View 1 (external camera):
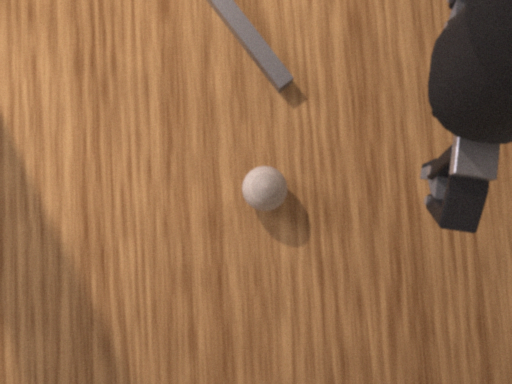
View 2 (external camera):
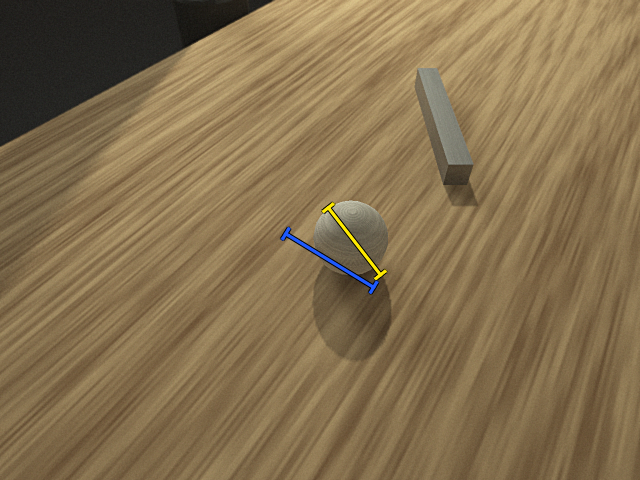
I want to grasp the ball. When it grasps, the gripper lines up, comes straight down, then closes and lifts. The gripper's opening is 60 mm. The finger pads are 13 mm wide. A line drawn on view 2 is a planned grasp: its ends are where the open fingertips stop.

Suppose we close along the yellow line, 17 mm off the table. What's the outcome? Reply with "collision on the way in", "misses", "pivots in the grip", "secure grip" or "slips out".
secure grip

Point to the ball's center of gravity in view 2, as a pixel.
[350, 238]
